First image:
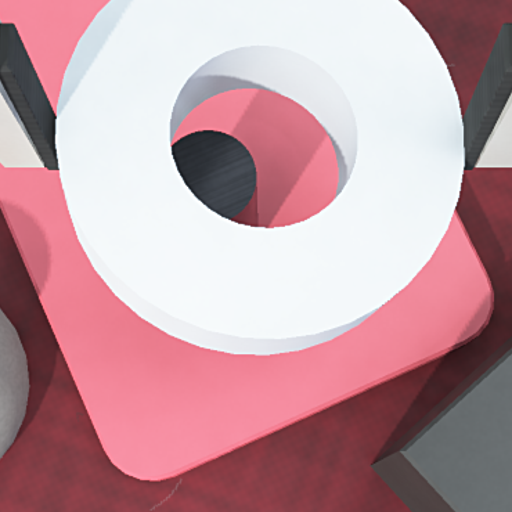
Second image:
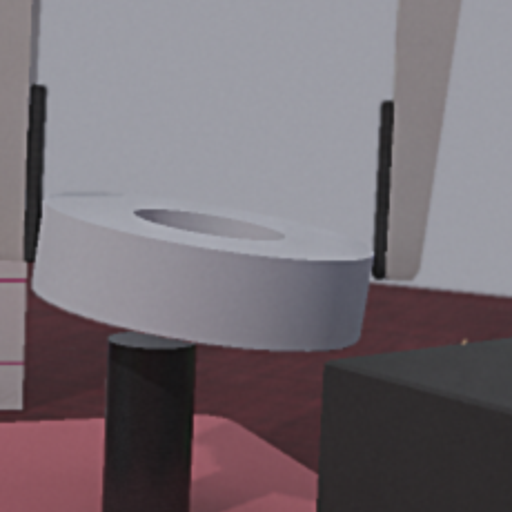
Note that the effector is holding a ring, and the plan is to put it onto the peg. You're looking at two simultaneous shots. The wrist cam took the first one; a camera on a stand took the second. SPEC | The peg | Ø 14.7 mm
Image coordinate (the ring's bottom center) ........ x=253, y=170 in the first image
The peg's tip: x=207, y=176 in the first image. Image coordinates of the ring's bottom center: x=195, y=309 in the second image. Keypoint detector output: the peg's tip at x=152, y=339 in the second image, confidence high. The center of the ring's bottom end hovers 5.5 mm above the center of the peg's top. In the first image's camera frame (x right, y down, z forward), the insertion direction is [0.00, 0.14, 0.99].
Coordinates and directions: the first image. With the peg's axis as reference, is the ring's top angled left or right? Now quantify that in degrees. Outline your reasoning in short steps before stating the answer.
Bottom at x=253, y=170
10 mm back along its center line: x=261, y=146
If it were straight, that would be at x=252, y=146
The difference has a component of 8.5 px right
At about 7.41 px/mm, that's 8.5 / 7.41 = 1.1 mm
Its top leans asin(1.1 / 10) = 6° that way, so its bottom points left
=> right, 6 deg
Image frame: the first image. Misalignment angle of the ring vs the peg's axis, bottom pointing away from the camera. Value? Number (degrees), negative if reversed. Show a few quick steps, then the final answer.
Bottom at x=253, y=170
10 mm back along its center line: x=261, y=146
If it were straight, that would be at x=252, y=146
The difference has a component of 1.4 px toward the camera
At about 7.11 px/mm, that's 1.4 / 7.11 = 0.2 mm
Its top leans asin(0.2 / 10) = 1° that way, so its bottom points away from the camera
=> 1
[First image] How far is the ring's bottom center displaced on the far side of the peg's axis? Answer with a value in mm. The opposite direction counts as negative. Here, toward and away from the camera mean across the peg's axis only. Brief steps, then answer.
The first image: bottom at x=253, y=170, peg at x=207, y=176
The second image: bottom at x=195, y=309, peg at x=152, y=339
Let g be the gap along the axis, d the offset away from the first image's camera, and s the offset to the right in the first image
s ≈ 6.8 mm
In the first image it looks -0.2 mm out along the axis: 0.32 g + 0.94 d - 0.06 s = -0.2
In the second image it looks 5.1 mm out along the axis: 0.98 g + 0.19 d = 5.1
Solving: g = 5.5 mm, d = -1.7 mm
=> -1.7
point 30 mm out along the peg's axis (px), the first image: x=194, y=96
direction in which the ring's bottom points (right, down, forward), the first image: [-0.12, 0.13, 0.98]
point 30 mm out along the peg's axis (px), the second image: x=160, y=157
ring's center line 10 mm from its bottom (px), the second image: x=205, y=250
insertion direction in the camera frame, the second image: [-0.04, 0.99, 0.10]
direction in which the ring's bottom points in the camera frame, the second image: [-0.16, 0.98, 0.12]
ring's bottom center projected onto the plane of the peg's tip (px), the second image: x=194, y=343
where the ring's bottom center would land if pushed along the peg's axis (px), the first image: x=253, y=182
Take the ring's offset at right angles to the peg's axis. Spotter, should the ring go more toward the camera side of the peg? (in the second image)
No
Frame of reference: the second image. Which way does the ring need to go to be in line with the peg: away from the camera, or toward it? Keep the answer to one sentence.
It needs to go away from the camera.
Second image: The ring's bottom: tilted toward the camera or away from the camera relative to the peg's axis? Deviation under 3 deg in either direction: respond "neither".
neither
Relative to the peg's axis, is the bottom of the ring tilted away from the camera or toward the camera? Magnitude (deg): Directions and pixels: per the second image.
away, 1 deg
